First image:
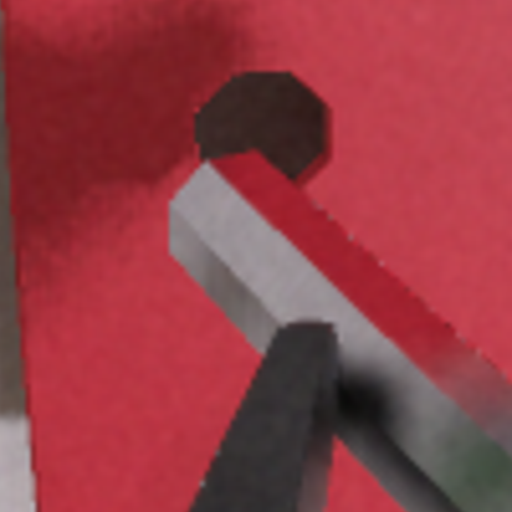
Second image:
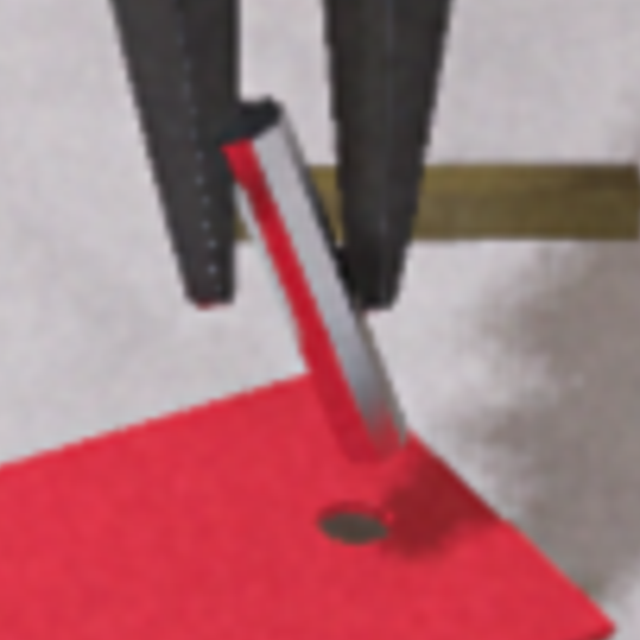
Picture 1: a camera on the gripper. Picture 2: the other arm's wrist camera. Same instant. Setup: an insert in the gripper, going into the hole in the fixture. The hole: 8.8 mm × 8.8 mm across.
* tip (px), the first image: (230, 215)
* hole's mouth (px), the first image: (263, 137)
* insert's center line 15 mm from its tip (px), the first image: (350, 337)
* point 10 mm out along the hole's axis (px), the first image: (280, 196)
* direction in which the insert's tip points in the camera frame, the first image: [-0.57, -0.31, 0.76]
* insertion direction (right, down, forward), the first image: [-0.26, -0.25, 0.93]
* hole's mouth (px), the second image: (353, 521)
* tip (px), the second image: (375, 441)
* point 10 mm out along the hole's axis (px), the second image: (358, 453)
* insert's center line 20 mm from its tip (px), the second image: (325, 315)
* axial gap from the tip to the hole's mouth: 10.1 mm
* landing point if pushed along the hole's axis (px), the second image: (370, 510)
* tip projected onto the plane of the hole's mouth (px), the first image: (218, 154)
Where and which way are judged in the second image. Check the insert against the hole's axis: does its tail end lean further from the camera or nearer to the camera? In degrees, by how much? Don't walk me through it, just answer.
nearer, 7°
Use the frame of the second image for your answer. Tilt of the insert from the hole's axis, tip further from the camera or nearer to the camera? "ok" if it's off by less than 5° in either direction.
further
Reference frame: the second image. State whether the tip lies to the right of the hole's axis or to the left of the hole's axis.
right
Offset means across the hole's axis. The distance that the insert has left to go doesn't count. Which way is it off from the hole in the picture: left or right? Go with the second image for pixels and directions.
Right
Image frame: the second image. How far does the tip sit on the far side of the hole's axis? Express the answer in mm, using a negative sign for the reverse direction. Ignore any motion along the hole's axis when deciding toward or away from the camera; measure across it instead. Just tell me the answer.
2.5
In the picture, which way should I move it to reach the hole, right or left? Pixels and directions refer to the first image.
right
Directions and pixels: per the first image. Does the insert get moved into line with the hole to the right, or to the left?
right
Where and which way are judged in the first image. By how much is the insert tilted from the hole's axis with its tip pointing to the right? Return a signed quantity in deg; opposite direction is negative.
-18
